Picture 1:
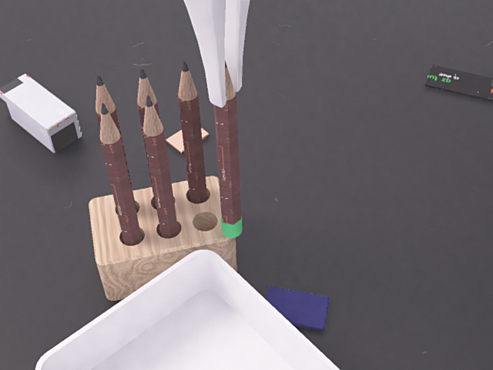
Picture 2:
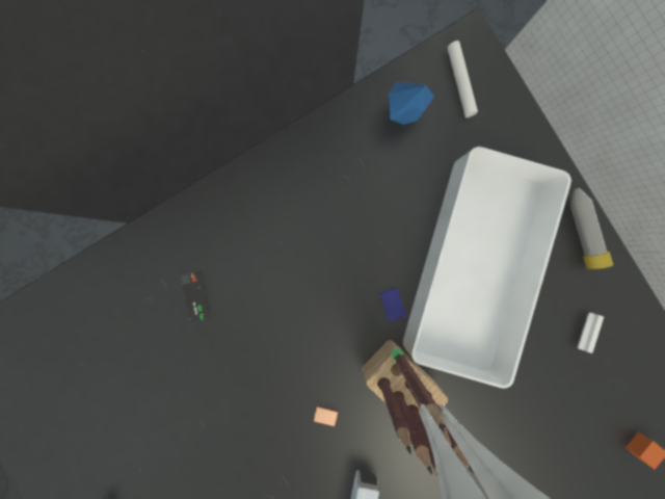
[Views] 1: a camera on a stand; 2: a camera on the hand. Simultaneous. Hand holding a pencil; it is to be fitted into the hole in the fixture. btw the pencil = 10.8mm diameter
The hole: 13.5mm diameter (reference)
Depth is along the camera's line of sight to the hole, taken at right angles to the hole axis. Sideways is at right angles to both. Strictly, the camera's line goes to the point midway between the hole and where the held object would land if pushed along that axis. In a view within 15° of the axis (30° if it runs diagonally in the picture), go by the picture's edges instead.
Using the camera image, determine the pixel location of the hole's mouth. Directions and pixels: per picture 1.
(205, 221)
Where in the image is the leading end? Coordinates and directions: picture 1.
(232, 230)
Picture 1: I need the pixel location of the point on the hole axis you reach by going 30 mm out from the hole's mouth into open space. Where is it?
(201, 184)
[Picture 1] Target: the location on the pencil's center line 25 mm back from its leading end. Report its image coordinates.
(230, 200)
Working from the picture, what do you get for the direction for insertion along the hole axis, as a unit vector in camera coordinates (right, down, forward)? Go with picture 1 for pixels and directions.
[0.02, 0.67, 0.75]
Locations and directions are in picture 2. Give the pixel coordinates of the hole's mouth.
(397, 369)
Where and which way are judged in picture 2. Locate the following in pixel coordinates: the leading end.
(396, 354)
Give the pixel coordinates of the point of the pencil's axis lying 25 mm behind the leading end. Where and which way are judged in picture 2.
(403, 364)
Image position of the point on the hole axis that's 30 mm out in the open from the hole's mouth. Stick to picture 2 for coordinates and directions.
(405, 384)
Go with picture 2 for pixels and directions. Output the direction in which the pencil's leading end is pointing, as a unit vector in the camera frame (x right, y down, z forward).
[0.00, 0.00, 1.00]
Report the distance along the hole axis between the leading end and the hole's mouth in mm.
1.9 mm
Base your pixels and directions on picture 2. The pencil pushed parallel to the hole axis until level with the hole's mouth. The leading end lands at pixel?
(396, 353)
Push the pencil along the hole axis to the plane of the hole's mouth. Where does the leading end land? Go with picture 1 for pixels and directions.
(232, 233)
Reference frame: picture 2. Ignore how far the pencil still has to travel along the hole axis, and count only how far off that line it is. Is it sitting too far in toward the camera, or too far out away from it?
Too far in toward the camera
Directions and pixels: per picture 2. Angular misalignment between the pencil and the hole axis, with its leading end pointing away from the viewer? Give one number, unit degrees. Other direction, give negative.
0
